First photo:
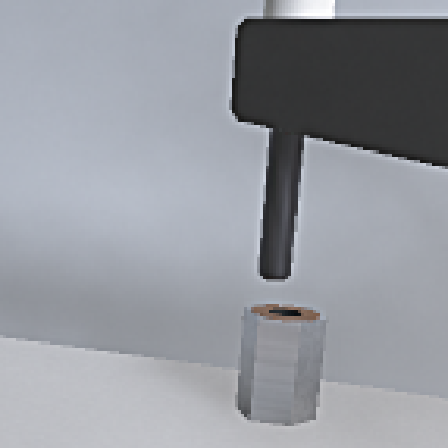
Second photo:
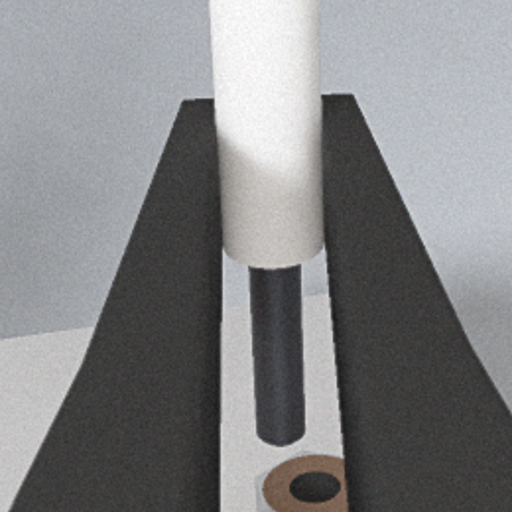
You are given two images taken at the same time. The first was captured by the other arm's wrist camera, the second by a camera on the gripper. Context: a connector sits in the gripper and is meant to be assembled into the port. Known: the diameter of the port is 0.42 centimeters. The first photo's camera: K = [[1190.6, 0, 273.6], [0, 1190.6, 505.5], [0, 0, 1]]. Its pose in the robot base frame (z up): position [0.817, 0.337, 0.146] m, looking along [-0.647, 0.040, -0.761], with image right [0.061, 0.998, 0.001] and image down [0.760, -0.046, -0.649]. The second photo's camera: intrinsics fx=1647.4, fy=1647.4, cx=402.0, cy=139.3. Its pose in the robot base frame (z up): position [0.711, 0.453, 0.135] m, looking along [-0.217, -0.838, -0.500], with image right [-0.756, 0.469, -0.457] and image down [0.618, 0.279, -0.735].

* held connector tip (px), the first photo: [273, 278]
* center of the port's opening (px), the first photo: [285, 312]
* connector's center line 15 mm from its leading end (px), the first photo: [285, 149]
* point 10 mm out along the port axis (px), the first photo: [293, 230]
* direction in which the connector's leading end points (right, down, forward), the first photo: [-0.09, 0.93, 0.37]
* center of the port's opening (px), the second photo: [314, 487]
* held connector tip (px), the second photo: [281, 436]
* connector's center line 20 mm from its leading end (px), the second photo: [272, 219]
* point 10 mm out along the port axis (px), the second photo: [312, 385]
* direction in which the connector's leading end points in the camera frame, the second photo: [0.00, 0.90, 0.44]
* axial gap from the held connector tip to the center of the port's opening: 4 mm
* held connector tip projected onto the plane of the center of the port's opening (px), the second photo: [282, 481]
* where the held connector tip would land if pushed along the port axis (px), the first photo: [270, 315]
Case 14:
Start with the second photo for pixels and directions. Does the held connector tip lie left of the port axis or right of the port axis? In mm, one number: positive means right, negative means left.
-3
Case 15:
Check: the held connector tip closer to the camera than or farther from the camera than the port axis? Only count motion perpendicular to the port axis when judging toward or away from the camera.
farther
